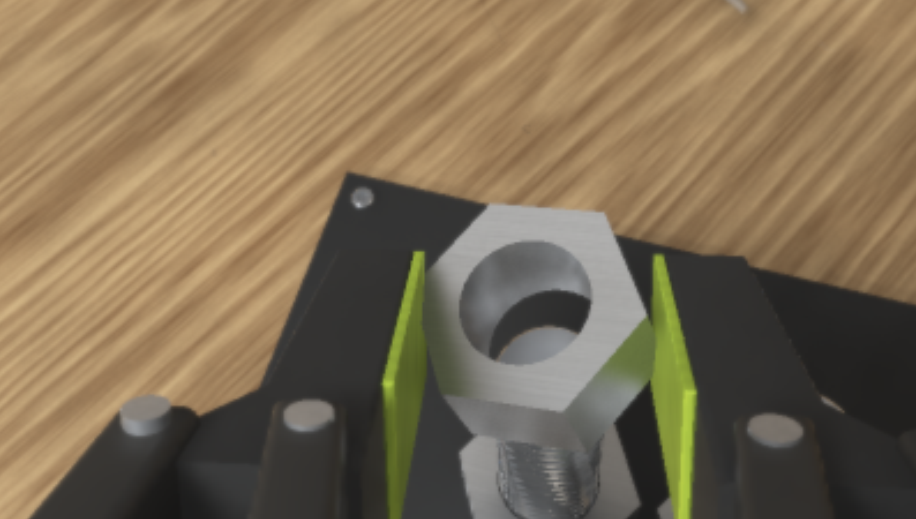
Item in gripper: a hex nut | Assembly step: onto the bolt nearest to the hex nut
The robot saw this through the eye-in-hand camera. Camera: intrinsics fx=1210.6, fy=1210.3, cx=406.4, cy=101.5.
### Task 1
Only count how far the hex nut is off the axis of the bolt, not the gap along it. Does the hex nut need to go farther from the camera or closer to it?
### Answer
Closer to the camera, by 1.3 mm.
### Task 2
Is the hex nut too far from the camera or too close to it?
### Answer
Too far from the camera, by 1.3 mm.
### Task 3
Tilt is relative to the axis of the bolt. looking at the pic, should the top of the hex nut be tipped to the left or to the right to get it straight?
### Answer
right
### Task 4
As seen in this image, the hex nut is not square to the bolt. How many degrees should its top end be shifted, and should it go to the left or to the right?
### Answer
13.9 degrees, to the right
